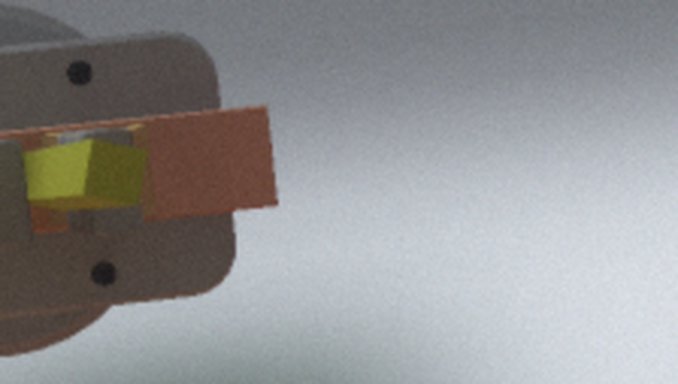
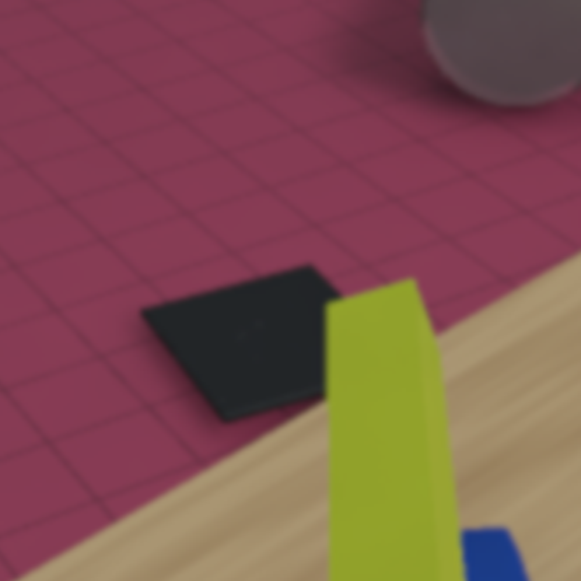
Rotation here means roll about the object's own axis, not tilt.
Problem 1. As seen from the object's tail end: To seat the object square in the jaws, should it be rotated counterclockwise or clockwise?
Clockwise
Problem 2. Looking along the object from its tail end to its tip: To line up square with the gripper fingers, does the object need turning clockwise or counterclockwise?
Clockwise
